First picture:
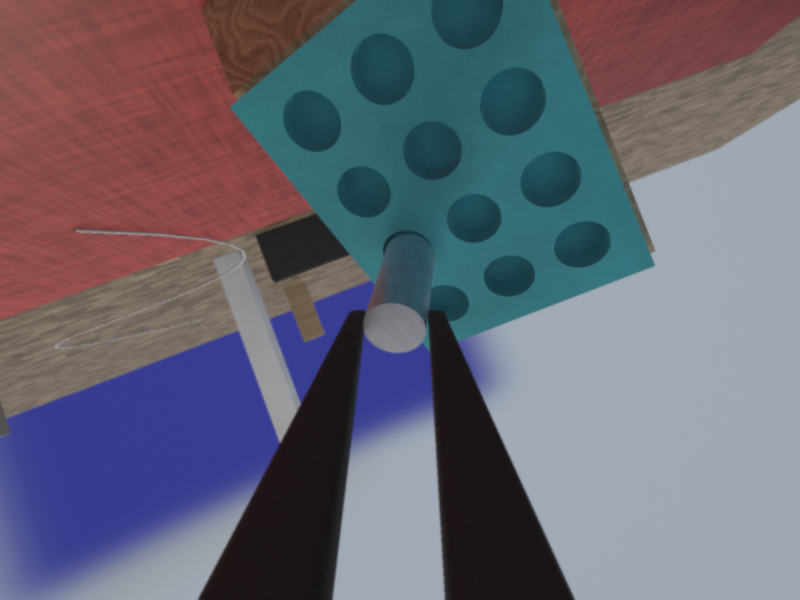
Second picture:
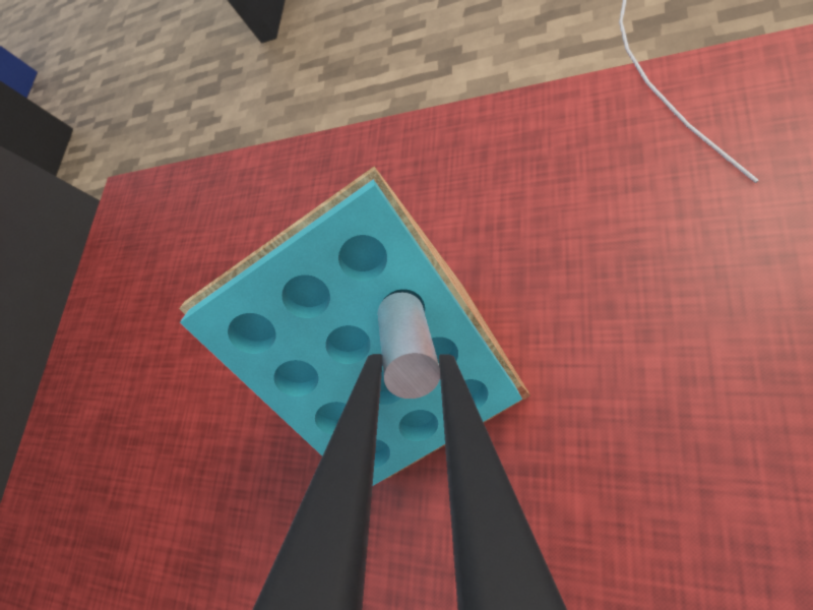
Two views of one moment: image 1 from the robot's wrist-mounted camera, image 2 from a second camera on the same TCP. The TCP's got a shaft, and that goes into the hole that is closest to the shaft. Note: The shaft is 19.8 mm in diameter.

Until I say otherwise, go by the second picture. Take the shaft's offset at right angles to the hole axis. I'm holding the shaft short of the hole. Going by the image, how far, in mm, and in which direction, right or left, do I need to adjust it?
1.1 mm, right
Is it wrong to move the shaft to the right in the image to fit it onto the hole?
No
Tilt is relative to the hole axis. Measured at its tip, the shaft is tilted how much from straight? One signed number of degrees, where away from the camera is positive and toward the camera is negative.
-3°
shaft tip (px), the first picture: (409, 256)
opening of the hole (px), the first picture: (407, 252)
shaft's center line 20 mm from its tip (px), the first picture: (403, 284)
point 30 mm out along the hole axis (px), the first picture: (397, 298)
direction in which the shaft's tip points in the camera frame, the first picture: [0.12, -0.58, 0.80]
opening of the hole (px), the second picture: (402, 310)
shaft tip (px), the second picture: (400, 312)
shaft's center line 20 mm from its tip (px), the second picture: (405, 337)
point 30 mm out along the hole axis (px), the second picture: (410, 344)
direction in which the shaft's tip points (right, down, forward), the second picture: [-0.11, -0.49, 0.87]
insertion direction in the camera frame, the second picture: [-0.12, -0.44, 0.89]
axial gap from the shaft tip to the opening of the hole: 2.8 mm
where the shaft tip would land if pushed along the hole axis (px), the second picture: (399, 310)
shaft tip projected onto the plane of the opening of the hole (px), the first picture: (410, 253)
